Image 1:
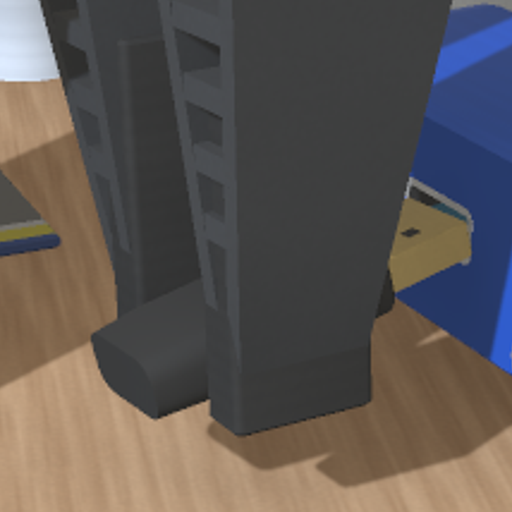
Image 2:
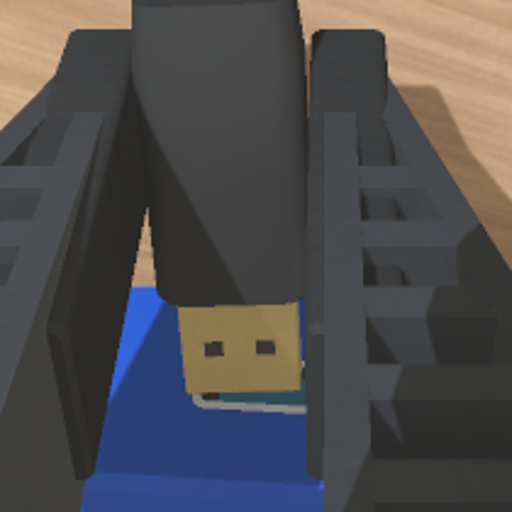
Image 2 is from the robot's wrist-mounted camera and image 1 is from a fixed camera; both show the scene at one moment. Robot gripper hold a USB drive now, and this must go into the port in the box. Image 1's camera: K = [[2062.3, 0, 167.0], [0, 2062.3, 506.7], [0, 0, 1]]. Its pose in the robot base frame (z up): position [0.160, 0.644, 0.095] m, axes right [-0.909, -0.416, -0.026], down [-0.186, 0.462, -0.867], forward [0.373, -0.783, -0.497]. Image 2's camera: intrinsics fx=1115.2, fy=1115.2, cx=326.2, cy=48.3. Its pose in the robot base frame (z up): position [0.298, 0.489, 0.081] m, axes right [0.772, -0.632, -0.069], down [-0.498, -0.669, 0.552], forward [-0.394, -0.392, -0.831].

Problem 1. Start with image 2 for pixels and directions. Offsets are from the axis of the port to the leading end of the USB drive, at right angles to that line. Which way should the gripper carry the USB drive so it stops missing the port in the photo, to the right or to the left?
It should carry it to the right.

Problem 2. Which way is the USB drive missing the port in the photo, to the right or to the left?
It's missing it to the left.

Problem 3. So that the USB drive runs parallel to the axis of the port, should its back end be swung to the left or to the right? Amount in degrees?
right, 1.0°

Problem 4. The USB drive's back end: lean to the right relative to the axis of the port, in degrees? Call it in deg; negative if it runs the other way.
-1.0

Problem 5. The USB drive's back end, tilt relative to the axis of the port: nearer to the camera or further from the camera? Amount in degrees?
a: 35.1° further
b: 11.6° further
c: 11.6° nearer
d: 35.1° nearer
b

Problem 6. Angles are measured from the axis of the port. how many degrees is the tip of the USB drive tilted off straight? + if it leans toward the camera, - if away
+11.6°

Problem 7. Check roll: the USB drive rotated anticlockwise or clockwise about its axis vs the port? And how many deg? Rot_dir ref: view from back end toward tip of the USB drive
anticlockwise, 3.9°

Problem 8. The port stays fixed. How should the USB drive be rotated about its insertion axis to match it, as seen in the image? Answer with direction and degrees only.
clockwise 3.9 degrees

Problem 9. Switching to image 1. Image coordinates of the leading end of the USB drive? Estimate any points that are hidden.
(440, 225)

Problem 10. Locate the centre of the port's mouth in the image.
(437, 220)

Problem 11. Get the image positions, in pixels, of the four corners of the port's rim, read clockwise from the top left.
(409, 183), (468, 217), (466, 258), (408, 223)

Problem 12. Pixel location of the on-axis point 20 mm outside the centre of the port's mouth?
(290, 253)

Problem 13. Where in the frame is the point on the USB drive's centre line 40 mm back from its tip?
(150, 363)

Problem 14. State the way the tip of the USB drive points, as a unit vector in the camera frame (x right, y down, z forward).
[0.85, -0.43, 0.31]

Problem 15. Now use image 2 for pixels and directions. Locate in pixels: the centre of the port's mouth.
(262, 384)

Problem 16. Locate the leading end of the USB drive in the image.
(245, 379)

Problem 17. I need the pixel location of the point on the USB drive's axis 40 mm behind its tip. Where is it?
(216, 26)

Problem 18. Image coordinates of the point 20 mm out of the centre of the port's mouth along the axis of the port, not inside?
(256, 245)

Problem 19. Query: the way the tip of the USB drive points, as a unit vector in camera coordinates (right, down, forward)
[0.04, 0.93, 0.38]

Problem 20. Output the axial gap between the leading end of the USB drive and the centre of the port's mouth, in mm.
0.8 mm

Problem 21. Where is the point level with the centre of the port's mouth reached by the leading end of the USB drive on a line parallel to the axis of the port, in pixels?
(245, 384)

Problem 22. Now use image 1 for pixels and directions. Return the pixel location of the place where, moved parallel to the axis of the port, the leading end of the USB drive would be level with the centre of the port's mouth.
(446, 224)

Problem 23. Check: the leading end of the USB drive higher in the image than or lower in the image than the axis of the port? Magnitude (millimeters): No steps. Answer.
lower, 0.7 mm

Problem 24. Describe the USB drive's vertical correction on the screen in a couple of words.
Move it up
